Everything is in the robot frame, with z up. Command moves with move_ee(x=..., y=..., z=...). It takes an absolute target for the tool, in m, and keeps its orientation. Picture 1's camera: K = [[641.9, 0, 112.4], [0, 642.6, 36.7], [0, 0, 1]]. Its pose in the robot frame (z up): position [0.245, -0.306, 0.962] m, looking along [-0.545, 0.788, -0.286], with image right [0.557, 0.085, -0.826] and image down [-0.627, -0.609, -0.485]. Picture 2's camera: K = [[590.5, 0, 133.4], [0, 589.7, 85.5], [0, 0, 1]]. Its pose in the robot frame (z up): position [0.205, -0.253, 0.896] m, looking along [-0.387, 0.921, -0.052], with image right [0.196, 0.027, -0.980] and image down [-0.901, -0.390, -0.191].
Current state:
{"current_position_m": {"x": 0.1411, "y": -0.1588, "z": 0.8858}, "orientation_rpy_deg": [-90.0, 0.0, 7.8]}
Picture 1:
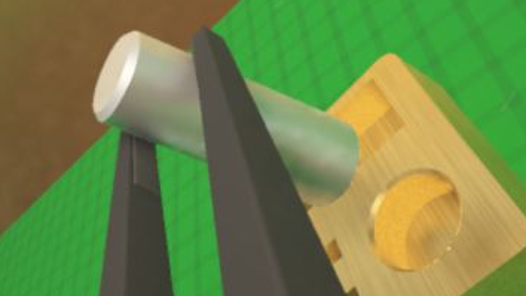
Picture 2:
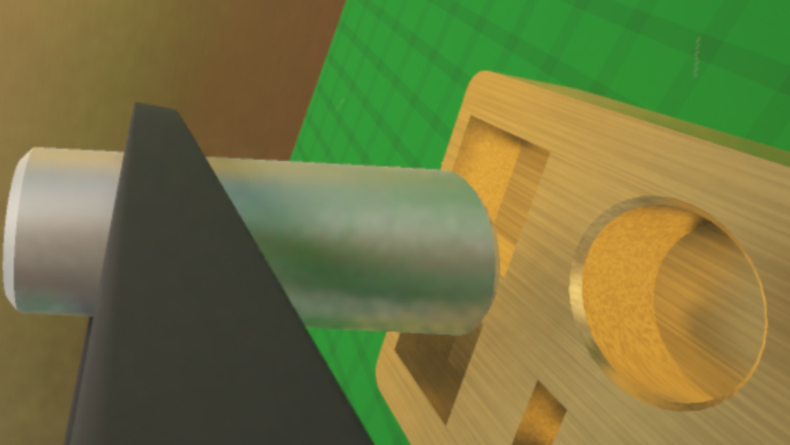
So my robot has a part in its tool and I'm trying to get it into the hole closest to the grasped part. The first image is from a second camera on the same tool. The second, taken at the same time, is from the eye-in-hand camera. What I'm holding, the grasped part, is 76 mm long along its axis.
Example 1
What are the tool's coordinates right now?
{"x": 0.1411, "y": -0.1588, "z": 0.8858}
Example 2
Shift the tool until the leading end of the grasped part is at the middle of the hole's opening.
move_ee(x=0.1417, y=-0.1630, z=0.8536)
